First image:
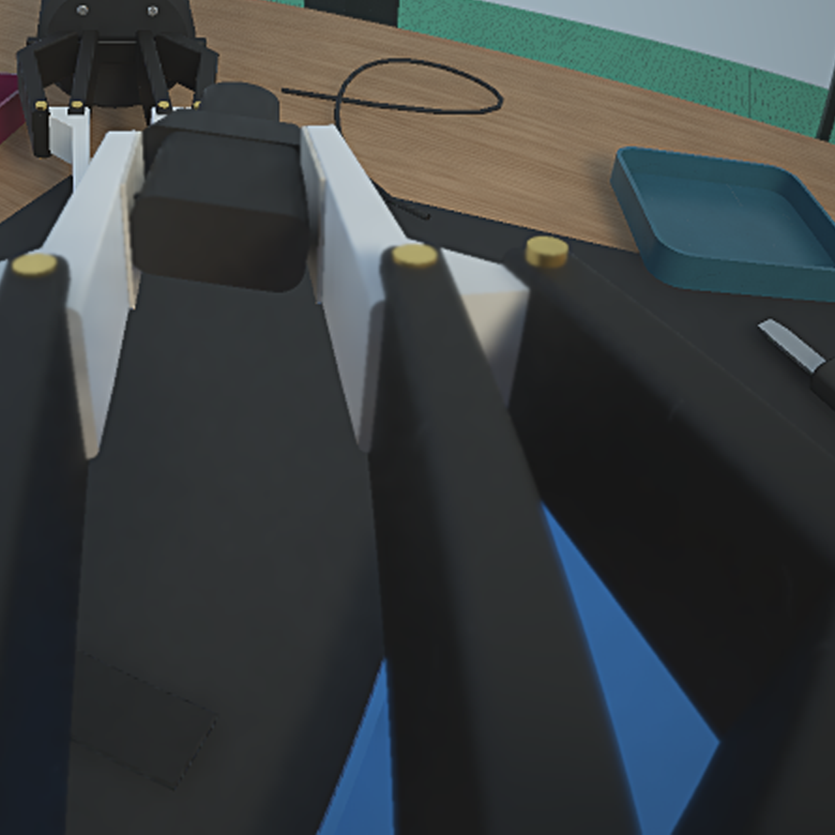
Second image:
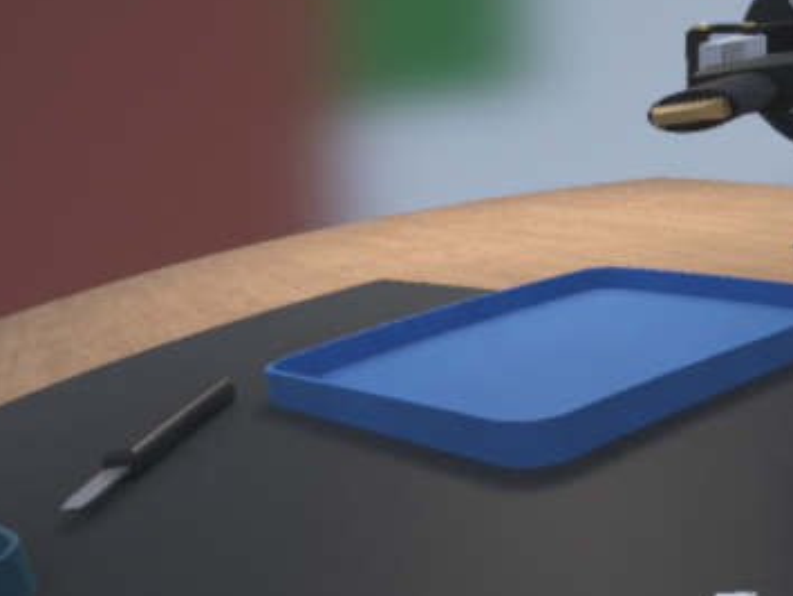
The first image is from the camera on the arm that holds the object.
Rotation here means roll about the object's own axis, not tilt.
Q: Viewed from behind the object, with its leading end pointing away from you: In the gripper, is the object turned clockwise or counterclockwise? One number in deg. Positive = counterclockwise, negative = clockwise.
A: -9
